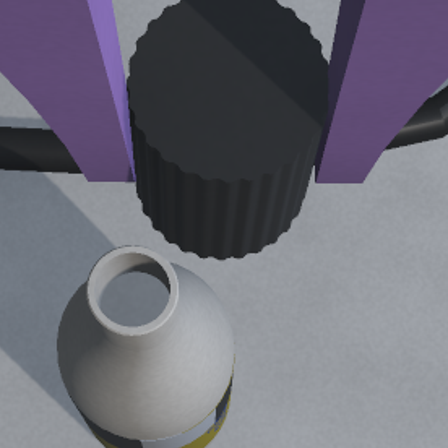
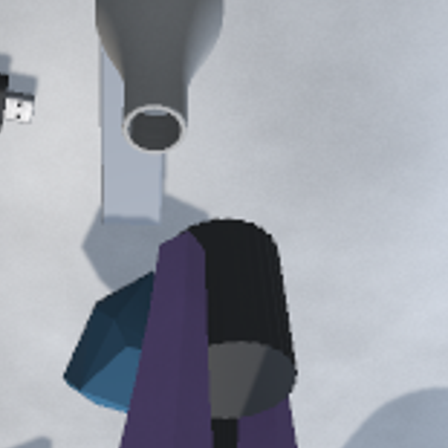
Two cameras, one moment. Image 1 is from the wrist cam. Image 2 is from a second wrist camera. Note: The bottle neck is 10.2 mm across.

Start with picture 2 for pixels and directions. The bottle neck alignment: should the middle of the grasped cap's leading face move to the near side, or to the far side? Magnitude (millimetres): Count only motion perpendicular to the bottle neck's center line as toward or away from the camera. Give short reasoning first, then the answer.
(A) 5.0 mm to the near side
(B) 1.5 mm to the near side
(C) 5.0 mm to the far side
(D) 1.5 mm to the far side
Picture 2: leading end at (221, 259), bottle neck at (154, 130)
Picture 1: leading end at (221, 177), bottle neck at (132, 289)
Let g be the gap along the axis, d the offset away from picture 2's camera, and s the offset to the right in picture 2
s ≈ 9.8 mm
In picture 2 it looks 18.0 mm out along the axis: 0.62 g + 0.78 d - 0.04 s = 18.0
In picture 1 it looks 8.5 mm out along the axis: 0.23 g - 0.7 d + 0.68 s = 8.5
Solving: g = 23.3 mm, d = 5.0 mm
Answer: A
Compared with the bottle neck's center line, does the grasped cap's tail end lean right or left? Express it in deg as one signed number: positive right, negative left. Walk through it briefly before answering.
Leading end at (221, 259)
20 mm back along its center line: (232, 368)
If it were straight, that would be at (226, 369)
The difference has a component of 5.9 px right
At about 7.87 px/mm, that's 5.9 / 7.87 = 0.7 mm
Its tail end leans asin(0.7 / 20) = 2° that way, so its leading end points left
Answer: +2
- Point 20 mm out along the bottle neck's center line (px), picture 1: (121, 242)
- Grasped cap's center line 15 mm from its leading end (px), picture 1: (226, 117)
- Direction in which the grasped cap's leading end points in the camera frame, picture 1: [-0.04, 0.16, 0.99]
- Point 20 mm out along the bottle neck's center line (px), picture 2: (151, 218)
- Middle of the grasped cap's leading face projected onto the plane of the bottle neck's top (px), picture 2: (217, 154)
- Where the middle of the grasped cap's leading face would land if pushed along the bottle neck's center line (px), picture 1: (219, 240)
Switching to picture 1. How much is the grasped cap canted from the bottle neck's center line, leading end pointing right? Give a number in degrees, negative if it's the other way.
-1
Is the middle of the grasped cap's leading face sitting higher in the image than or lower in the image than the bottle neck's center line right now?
Higher
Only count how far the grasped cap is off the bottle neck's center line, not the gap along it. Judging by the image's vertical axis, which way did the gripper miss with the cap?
Up
